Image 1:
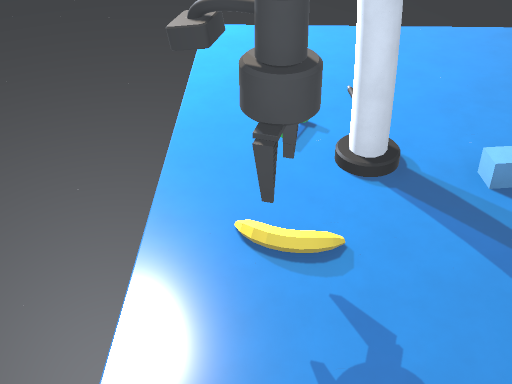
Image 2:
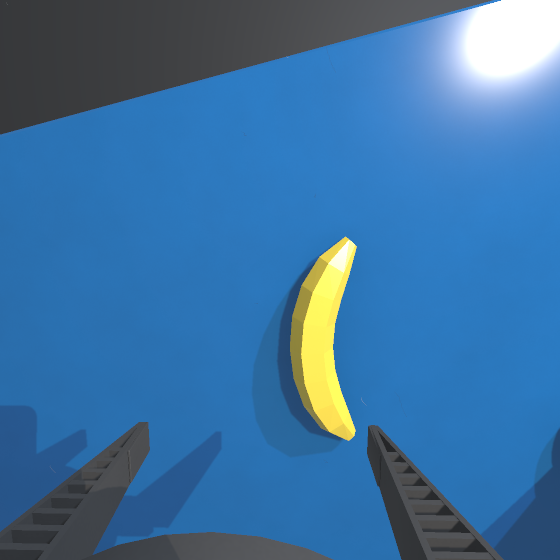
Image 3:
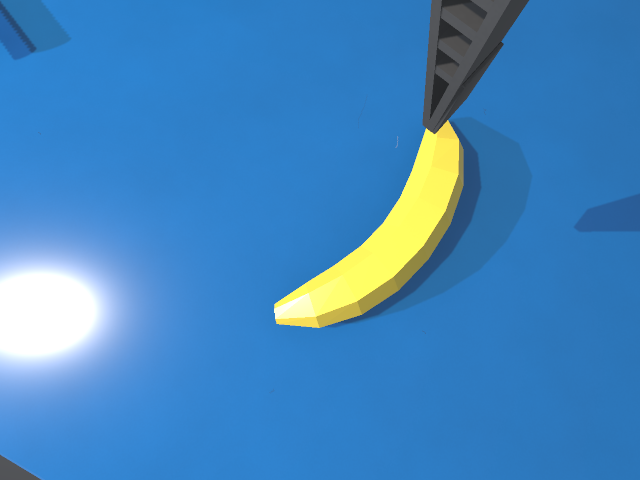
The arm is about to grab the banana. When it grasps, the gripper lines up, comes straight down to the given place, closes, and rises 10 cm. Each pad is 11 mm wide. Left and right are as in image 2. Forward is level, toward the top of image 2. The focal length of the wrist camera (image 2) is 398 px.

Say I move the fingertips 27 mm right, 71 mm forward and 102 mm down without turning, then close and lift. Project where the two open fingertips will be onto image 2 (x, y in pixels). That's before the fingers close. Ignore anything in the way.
(246, 228) and (383, 229)

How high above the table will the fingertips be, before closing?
13 mm

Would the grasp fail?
Yes

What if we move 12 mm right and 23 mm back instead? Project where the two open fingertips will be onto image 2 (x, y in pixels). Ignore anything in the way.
(184, 491) and (397, 495)

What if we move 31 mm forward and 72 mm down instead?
(192, 306) and (342, 308)
